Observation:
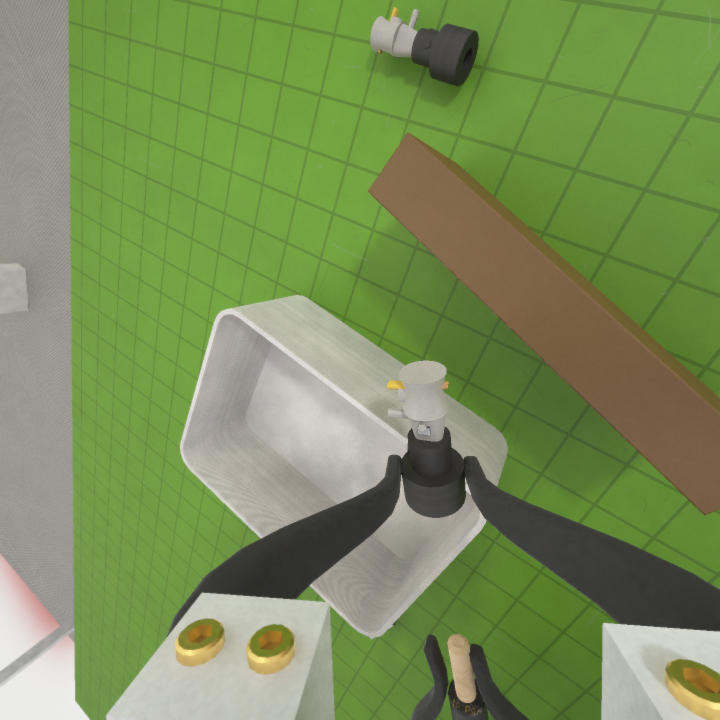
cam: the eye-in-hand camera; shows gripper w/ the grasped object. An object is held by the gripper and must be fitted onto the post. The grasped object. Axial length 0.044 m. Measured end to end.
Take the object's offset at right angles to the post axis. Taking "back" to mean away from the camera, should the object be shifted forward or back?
forward
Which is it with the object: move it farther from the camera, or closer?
Move it closer to the camera, 2.3 mm.
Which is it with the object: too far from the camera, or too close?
Too far from the camera, 2.3 mm.
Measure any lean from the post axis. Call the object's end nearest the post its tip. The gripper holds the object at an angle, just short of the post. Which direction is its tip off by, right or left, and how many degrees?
Left, 2.5 degrees
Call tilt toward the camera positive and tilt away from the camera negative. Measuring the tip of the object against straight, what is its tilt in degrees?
-7.3°
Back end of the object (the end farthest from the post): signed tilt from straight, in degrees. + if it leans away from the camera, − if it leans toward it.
-7.3°
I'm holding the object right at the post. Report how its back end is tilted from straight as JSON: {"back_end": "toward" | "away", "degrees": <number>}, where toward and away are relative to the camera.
{"back_end": "toward", "degrees": 7.3}
